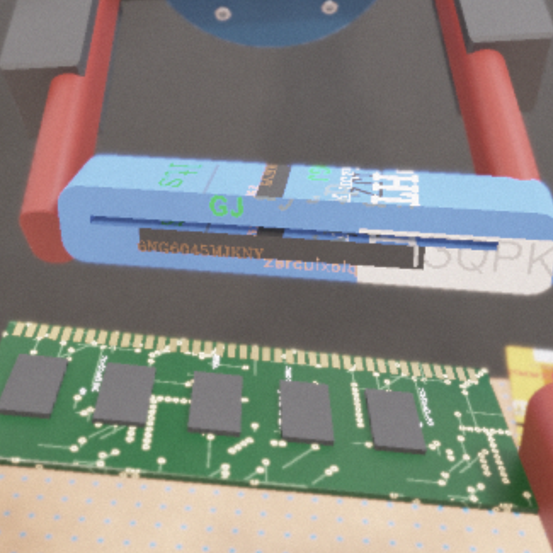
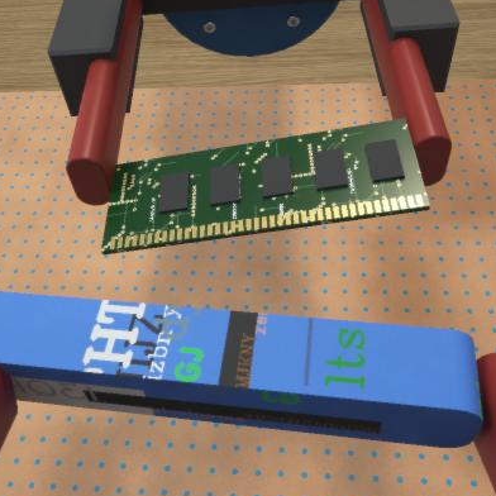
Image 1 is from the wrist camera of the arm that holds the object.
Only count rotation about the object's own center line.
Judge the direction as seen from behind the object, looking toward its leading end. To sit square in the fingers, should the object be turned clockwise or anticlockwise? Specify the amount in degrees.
anticlockwise, 8 deg

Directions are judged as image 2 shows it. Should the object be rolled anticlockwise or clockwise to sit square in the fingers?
clockwise

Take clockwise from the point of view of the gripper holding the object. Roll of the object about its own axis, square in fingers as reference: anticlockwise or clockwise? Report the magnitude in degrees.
clockwise, 8 deg
